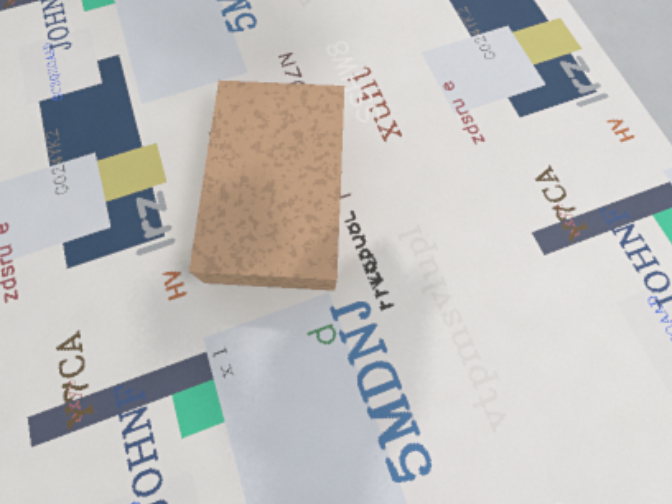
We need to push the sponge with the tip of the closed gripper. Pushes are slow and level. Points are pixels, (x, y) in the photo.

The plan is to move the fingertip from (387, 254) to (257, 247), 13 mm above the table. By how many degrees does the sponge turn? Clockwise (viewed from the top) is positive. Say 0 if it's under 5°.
42
